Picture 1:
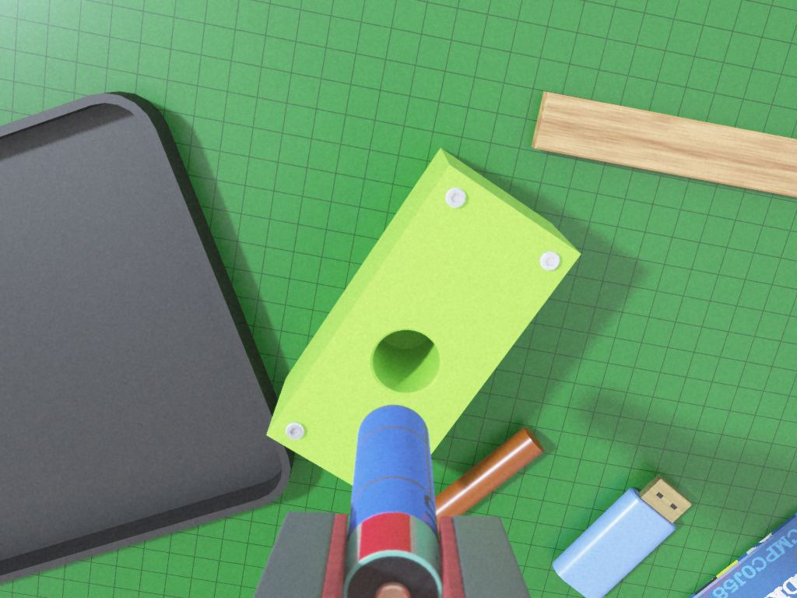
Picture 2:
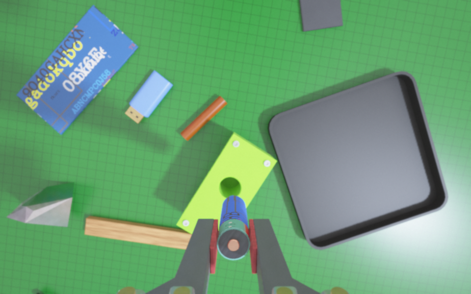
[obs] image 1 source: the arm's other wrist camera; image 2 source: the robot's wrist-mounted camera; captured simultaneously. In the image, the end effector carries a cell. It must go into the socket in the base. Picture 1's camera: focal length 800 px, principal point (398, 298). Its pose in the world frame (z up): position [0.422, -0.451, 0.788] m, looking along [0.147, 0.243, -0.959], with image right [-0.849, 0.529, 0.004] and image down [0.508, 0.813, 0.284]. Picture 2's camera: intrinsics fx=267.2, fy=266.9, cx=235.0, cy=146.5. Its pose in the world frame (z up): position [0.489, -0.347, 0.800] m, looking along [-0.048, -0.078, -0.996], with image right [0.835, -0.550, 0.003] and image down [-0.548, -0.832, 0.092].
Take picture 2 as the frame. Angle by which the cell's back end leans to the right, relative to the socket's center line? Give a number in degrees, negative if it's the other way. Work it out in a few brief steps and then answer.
Tip at (233, 206)
50 mm back along its center line: (233, 244)
If it were straight, that would be at (233, 244)
The difference has a component of 0.0 px to the right
At about 2.38 px/mm, that's 0.0 / 2.38 = 0.0 mm
Its back end leans asin(0.0 / 50) = 0° that way
=> 0
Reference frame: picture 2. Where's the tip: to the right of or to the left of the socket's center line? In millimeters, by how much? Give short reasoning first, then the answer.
Tip at (233, 206), socket at (229, 187)
Gap along the axis ≈ 43.5 mm
Pushed straight in, it lands at (234, 189)
Its miss has a component of 4.2 px to the right
Scale that way ≈ 1.3 px/mm
Offset = 4.2 / 1.3 = 3.2 mm
=> right, 3.2 mm
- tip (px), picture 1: (393, 436)
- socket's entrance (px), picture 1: (406, 362)
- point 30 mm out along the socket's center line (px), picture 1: (408, 412)
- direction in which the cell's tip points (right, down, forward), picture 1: [0.00, -0.28, 0.96]
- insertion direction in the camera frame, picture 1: [0.00, -0.28, 0.96]
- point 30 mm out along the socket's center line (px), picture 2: (229, 199)
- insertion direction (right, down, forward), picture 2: [0.00, -0.09, 1.00]
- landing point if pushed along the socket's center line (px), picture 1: (393, 359)
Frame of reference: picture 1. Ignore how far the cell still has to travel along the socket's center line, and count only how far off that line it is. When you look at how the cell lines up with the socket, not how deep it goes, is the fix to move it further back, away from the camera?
Yes
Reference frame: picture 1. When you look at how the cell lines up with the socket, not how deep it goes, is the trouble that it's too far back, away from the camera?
No
